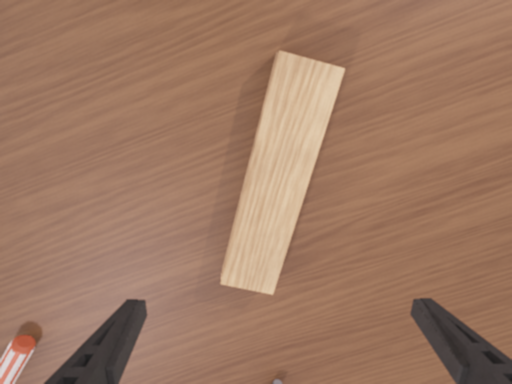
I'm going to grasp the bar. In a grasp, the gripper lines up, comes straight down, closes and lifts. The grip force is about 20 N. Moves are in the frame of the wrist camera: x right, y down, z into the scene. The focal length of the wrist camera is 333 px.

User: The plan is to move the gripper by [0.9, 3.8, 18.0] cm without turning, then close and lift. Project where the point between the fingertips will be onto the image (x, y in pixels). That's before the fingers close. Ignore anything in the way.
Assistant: [275, 278]

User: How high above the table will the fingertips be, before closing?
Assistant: 1.0 cm

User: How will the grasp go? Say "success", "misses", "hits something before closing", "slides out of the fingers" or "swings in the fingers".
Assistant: hits something before closing
